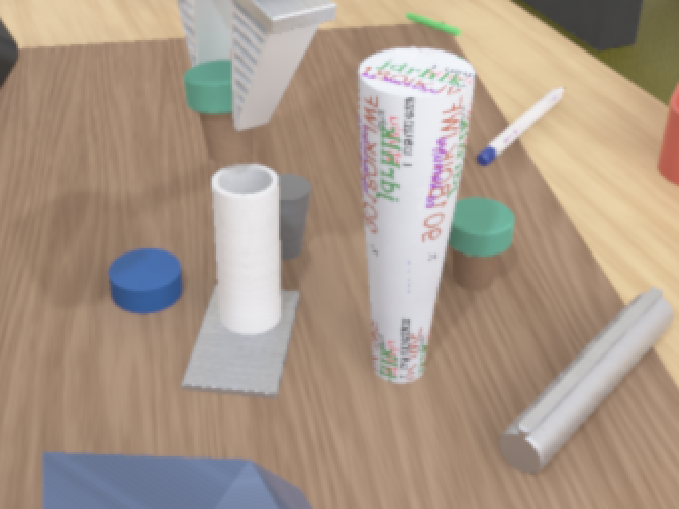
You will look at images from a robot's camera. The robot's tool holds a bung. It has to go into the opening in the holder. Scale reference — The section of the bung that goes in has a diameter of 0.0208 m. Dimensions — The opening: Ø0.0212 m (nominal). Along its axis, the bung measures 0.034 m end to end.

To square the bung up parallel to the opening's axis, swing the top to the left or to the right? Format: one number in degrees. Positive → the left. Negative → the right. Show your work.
Lower end at x=230, y=153
30 mm back along its center line: x=222, y=80
If it were straight, that would be at x=227, y=83
The difference has a component of 5.0 px to the left
At about 2.65 px/mm, that's 5.0 / 2.65 = 1.9 mm
Its top leans asin(1.9 / 30) = 4° that way, so its lower end points to the right
Final answer: -4

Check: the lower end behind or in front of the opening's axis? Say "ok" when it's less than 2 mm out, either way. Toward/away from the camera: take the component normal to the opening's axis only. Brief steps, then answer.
Lower end at x=230, y=153, opening at x=245, y=179
Gap along the axis ≈ 4.6 mm
Pushed straight in, it lands at x=231, y=163
Its miss has a component of 17.0 px away from the viewer
Scale that way ≈ 1.3 px/mm
Offset = 17.0 / 1.3 = 13.1 mm
Final answer: Behind

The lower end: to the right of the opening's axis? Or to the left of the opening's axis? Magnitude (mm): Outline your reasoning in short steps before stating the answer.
Lower end at x=230, y=153, opening at x=245, y=179
Gap along the axis ≈ 4.6 mm
Pushed straight in, it lands at x=231, y=163
Its miss has a component of 13.1 px to the left
Scale that way ≈ 2.57 px/mm
Offset = 13.1 / 2.57 = 5.1 mm
Final answer: Left, 5.1 mm

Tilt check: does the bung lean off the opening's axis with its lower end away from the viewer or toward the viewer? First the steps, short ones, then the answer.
Lower end at x=230, y=153
30 mm back along its center line: x=222, y=80
If it were straight, that would be at x=227, y=83
The difference has a component of 4.4 px away from the viewer
At about 1.15 px/mm, that's 4.4 / 1.15 = 3.8 mm
Its top leans asin(3.8 / 30) = 7° that way, so its lower end points toward the viewer
Final answer: Toward
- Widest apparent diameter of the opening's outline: 55 px
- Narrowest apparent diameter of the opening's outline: 28 px
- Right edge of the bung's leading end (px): x=252, y=151
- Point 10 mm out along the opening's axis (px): x=244, y=157
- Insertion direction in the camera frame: [0.02, 0.83, 0.55]
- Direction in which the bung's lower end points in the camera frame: [0.09, 0.89, 0.44]
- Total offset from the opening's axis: 14.0 mm
